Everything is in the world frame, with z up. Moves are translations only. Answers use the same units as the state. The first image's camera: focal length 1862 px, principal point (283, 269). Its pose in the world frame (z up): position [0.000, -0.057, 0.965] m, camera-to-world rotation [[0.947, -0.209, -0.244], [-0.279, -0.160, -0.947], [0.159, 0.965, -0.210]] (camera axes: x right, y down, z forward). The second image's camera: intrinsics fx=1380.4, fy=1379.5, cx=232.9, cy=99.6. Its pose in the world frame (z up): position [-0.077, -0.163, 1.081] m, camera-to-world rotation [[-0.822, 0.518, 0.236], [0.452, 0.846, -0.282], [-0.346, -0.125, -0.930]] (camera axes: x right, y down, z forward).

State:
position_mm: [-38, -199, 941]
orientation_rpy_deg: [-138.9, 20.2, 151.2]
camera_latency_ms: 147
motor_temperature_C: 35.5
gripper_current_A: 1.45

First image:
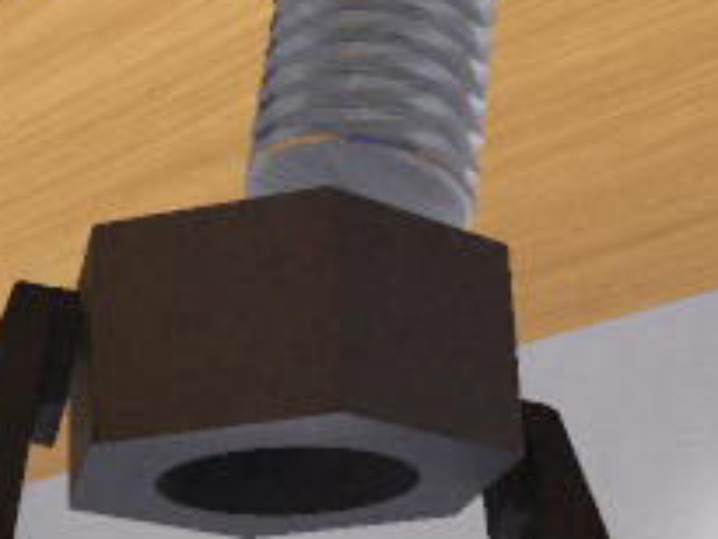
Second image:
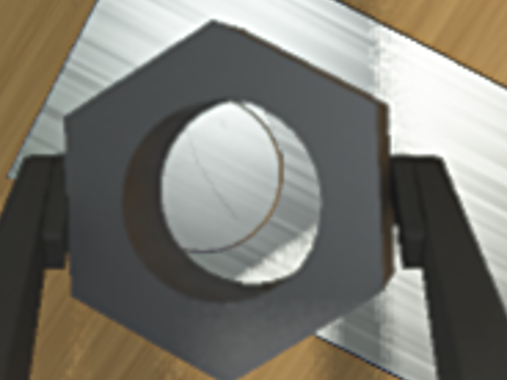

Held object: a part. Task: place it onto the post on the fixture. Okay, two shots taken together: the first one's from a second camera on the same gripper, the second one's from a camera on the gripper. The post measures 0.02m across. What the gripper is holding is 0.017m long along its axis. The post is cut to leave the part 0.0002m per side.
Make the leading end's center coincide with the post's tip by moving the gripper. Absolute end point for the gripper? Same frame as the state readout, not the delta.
[-32, -205, 935]
